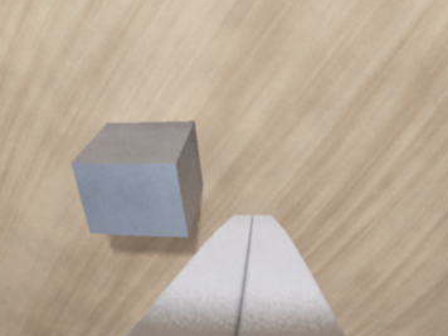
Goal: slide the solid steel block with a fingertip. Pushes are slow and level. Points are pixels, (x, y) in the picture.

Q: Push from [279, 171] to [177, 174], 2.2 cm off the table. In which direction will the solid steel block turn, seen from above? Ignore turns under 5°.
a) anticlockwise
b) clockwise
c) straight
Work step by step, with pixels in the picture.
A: In the picture, it goes mostly left.
The center of mass is at [143, 176].
The push's line passes through the center of mass.
Pushing left, through the center of mass, slides it with almost no turn.
Answer: c
